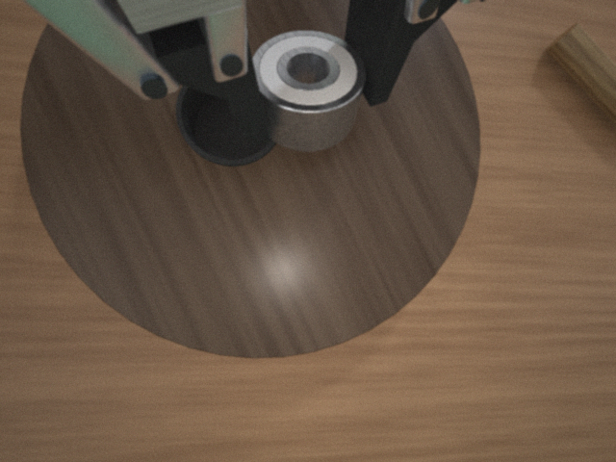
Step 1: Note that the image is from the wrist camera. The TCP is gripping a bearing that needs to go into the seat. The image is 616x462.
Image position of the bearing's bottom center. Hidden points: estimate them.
(306, 111)

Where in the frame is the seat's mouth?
(231, 112)

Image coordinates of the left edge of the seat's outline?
(181, 113)

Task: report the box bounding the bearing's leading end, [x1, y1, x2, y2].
[257, 76, 354, 151]

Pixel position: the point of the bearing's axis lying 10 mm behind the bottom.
(307, 86)

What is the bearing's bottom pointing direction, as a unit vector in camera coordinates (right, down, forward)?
[-0.04, 0.38, 0.92]

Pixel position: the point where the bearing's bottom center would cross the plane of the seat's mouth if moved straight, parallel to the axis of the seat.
(304, 119)

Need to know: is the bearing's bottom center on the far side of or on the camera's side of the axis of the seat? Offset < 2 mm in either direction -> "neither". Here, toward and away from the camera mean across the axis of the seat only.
camera's side

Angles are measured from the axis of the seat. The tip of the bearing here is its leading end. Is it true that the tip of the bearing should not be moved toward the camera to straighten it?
Yes

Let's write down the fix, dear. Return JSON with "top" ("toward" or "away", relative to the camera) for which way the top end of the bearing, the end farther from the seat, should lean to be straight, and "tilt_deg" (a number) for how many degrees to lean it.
{"top": "toward", "tilt_deg": 19}
